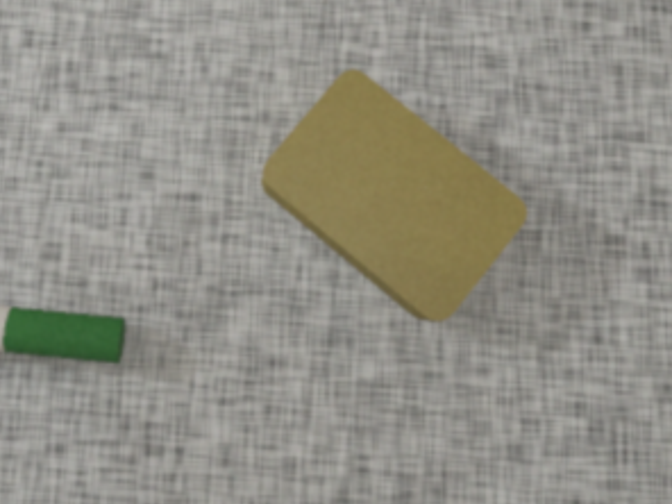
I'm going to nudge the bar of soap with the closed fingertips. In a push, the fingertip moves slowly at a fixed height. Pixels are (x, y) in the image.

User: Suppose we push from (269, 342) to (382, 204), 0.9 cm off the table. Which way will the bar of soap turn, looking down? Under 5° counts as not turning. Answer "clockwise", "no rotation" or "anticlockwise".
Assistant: no rotation
